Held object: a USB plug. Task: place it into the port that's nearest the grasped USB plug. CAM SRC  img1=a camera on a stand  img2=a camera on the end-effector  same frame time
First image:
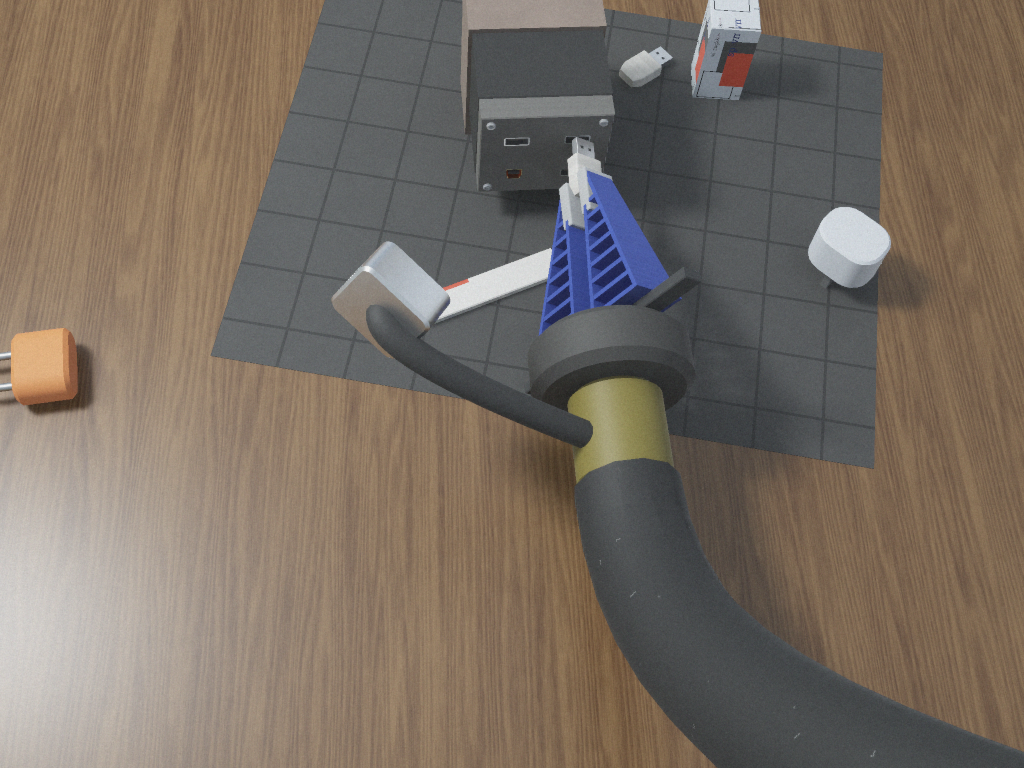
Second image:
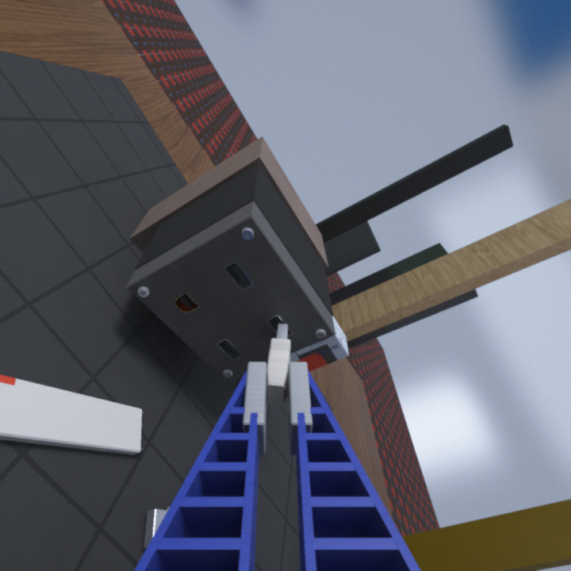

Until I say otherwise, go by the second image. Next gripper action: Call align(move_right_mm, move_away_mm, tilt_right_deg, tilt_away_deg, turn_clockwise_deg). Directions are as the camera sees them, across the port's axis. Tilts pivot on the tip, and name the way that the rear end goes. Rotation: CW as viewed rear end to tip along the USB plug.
align(-1.4, -2.4, 5, -1, -31)
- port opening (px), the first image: (577,139)
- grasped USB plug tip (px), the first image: (582,141)
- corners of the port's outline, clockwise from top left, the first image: (566,136), (589,136), (588,142), (565,143)
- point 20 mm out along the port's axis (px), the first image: (581,168)
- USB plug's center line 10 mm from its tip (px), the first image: (583,157)
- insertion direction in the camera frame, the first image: [-0.08, -0.89, 0.46]
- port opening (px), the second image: (279,327)
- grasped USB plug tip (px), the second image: (283,333)
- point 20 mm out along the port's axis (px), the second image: (280,359)
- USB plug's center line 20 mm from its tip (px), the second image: (279,366)
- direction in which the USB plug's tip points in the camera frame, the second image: [0.09, -0.59, 0.80]
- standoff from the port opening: 1 mm
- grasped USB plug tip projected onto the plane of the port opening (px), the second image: (282,330)
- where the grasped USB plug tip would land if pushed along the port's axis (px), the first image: (582,139)
